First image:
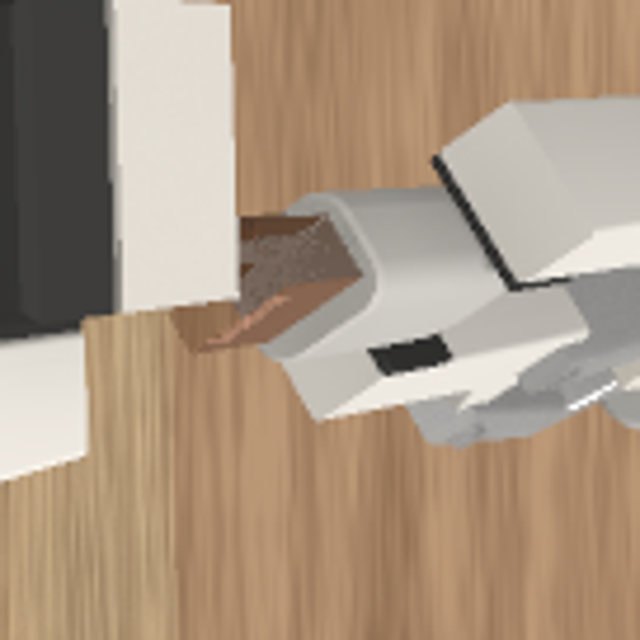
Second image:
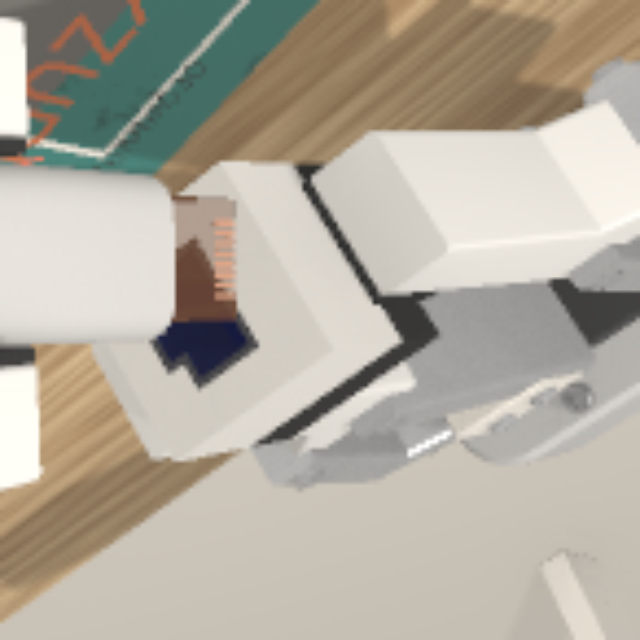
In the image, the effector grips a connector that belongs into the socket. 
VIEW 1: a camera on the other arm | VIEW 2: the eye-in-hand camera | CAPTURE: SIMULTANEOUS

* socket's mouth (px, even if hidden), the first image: (110, 155)
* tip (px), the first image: (219, 288)
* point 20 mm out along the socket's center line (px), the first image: (238, 151)
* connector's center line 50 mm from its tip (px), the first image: (453, 260)
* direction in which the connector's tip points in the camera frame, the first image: [-0.55, 0.01, -0.83]
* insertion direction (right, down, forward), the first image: [-0.59, 0.01, -0.81]
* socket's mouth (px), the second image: (196, 313)
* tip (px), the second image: (206, 260)
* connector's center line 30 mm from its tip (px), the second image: (22, 256)
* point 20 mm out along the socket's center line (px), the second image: (91, 322)
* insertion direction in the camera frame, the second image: [0.58, -0.02, 0.81]
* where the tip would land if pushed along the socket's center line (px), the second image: (281, 257)
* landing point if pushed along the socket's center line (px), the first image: (121, 300)
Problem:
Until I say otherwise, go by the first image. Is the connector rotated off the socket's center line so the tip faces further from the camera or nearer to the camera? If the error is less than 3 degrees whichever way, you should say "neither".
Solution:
neither
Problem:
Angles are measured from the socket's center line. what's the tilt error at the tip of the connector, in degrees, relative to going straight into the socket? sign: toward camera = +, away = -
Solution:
+2°
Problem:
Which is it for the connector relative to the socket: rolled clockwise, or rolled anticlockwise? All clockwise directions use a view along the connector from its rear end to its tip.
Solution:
clockwise
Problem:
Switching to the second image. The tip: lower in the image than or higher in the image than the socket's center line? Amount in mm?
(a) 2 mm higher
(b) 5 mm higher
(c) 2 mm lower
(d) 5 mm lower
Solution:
b
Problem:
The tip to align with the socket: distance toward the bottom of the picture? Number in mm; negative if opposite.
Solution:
5
